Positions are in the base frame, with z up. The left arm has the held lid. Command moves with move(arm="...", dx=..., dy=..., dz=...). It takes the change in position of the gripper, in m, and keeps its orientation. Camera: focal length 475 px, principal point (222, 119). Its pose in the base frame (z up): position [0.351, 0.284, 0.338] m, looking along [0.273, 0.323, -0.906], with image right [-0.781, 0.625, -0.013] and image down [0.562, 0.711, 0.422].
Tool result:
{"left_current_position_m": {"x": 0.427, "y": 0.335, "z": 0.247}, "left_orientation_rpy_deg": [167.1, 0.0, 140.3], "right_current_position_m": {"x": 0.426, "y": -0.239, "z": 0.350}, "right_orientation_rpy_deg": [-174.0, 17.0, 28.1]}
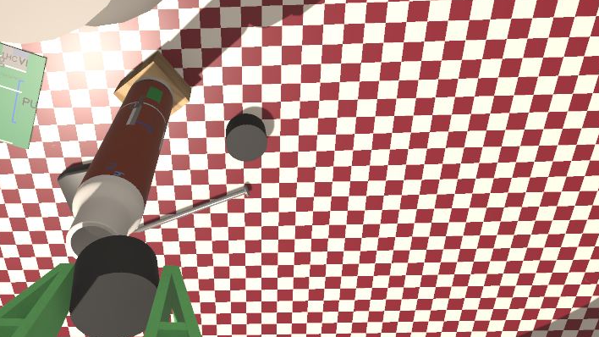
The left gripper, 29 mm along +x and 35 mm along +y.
move(arm="left", dx=0.029, dy=0.035, dz=0.000)
